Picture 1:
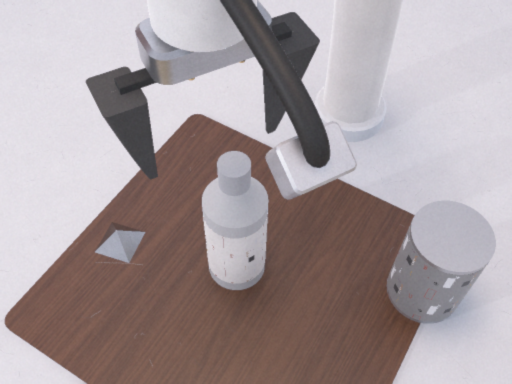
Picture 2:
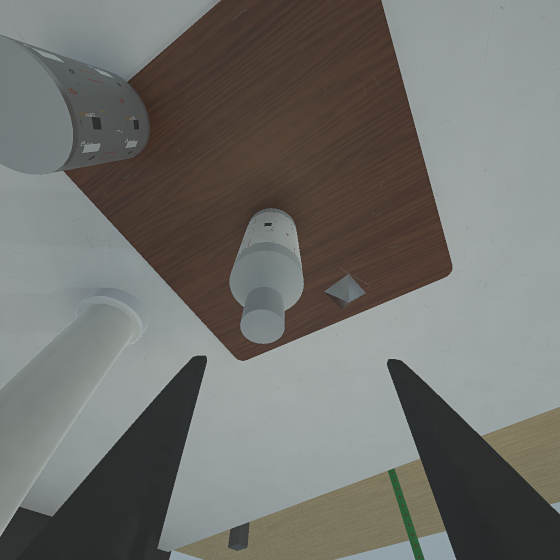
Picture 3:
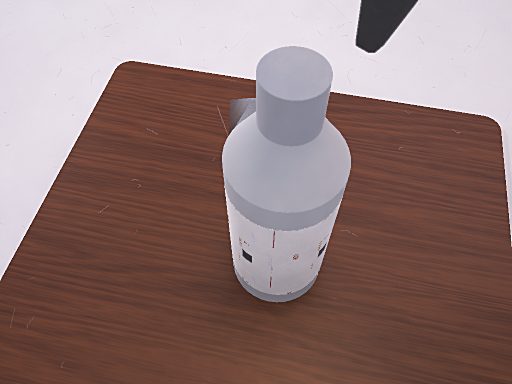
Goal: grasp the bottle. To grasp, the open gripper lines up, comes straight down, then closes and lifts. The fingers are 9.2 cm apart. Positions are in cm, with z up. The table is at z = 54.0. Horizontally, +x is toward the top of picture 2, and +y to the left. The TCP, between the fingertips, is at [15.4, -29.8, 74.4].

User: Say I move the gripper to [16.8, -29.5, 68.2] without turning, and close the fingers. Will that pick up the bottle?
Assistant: No.
